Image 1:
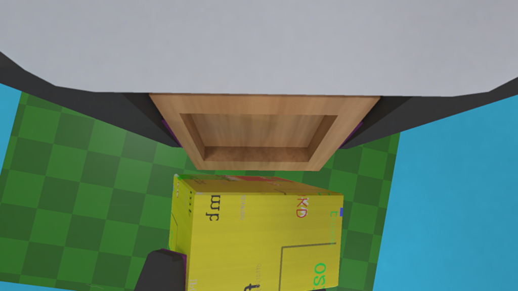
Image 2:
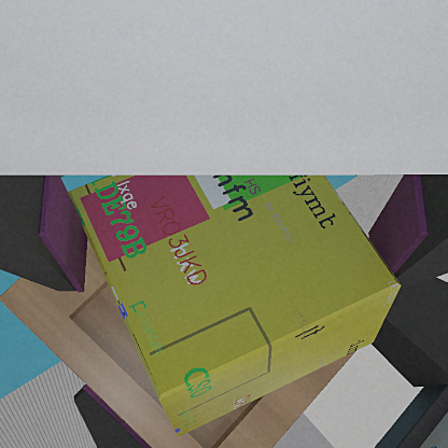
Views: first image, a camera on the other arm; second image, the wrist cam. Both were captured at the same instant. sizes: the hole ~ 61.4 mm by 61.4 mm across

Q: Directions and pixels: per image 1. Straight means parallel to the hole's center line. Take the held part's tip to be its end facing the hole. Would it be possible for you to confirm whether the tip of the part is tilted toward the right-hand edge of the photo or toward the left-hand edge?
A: It is tilted toward the right-hand edge.
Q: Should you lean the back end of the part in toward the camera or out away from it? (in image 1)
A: toward
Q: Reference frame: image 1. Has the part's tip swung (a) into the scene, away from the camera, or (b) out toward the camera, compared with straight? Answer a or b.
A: b
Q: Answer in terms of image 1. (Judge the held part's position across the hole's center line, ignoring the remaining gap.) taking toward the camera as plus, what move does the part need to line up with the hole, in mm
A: -1.5 mm
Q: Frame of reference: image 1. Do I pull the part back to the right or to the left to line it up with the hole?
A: right
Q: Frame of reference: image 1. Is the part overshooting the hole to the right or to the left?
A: left
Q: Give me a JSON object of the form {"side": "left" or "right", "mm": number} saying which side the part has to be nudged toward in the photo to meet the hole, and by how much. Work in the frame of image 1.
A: {"side": "right", "mm": 4.0}
